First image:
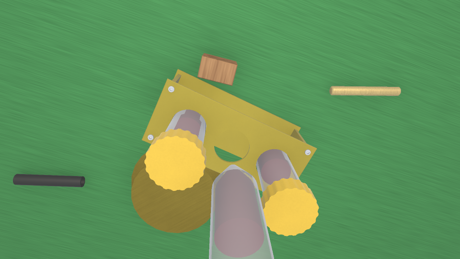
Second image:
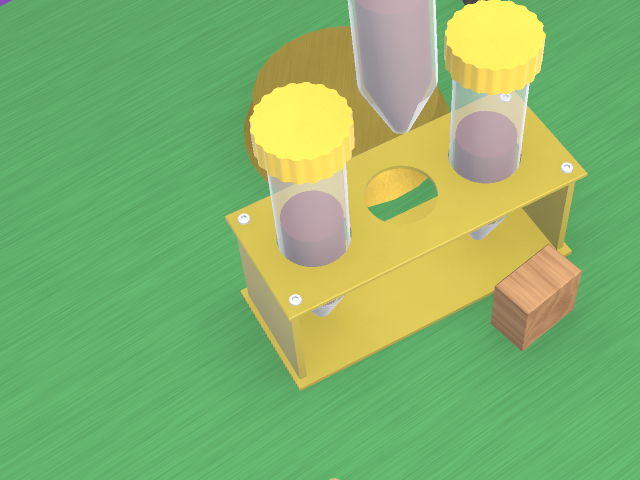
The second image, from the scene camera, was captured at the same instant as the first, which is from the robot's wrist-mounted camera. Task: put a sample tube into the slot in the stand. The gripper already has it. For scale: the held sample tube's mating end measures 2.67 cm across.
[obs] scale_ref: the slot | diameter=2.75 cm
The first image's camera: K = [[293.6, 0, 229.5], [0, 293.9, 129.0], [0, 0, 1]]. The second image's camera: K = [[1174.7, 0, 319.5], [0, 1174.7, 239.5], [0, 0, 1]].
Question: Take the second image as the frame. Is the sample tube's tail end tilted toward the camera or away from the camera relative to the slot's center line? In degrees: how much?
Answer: 1° away
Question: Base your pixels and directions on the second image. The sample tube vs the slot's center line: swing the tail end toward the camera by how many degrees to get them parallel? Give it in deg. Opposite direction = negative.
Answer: 1
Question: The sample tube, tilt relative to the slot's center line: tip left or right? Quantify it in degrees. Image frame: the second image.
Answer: 3° right
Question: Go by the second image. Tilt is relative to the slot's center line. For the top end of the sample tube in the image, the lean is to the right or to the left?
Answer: left
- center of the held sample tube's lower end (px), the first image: (232, 168)
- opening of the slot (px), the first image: (231, 146)
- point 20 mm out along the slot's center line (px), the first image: (232, 157)
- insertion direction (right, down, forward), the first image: [-0.02, -0.33, 0.94]
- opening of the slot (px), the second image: (400, 194)
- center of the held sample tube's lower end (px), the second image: (401, 126)
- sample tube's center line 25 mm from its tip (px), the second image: (397, 76)
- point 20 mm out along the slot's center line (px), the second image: (400, 160)
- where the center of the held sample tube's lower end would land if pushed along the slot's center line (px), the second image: (401, 193)
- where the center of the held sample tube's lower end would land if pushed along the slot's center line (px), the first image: (231, 146)
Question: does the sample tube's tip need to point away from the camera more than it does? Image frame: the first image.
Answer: yes
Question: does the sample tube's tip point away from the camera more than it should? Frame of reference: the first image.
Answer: no
